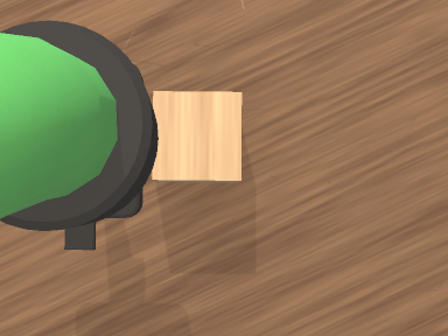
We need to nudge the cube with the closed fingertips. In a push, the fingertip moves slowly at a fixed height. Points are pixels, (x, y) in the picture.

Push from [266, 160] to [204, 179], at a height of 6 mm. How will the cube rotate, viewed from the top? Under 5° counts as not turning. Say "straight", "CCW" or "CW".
CW
